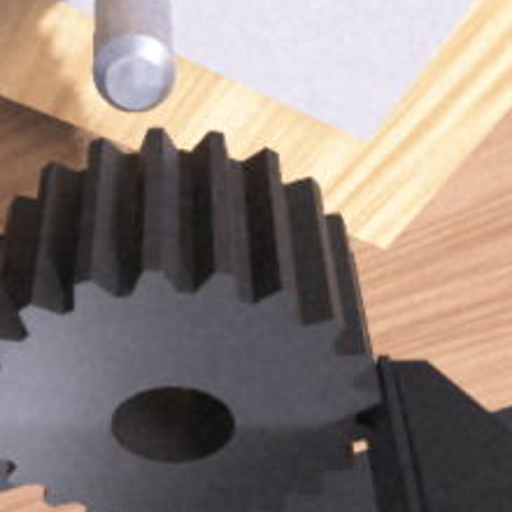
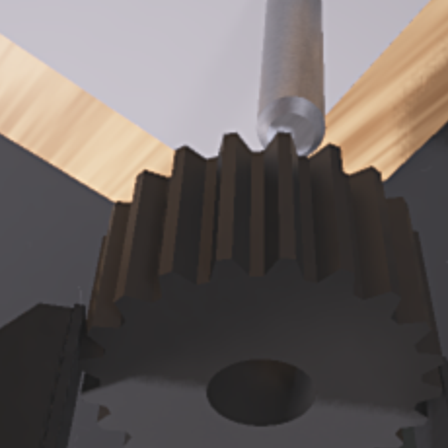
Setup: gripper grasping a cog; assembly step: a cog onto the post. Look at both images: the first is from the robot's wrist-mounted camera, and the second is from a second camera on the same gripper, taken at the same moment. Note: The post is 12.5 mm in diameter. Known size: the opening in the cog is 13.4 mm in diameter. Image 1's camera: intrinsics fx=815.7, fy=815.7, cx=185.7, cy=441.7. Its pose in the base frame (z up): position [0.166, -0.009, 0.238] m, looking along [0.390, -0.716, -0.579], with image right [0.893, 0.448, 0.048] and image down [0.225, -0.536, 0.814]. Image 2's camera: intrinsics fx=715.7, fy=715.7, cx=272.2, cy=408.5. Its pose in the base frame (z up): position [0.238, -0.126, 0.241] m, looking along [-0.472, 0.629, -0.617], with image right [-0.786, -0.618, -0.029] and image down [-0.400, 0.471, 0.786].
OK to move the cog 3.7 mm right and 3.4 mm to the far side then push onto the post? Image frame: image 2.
No. Tilt the cog's rear end 2° left, pivoting on its leading end. Then make that move, and slide it straight on.
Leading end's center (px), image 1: [173, 288]
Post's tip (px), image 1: [134, 82]
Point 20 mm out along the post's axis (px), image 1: [135, 165]
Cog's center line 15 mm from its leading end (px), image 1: [173, 380]
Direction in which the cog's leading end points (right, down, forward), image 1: [-0.01, -0.80, 0.60]
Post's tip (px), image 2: [290, 135]
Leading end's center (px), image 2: [261, 272]
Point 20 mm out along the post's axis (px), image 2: [289, 203]
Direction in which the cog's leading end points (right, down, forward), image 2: [-0.01, -0.80, 0.60]
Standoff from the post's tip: 40.8 mm
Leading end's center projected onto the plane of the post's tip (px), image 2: [270, 116]
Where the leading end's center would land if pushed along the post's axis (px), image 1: [163, 98]
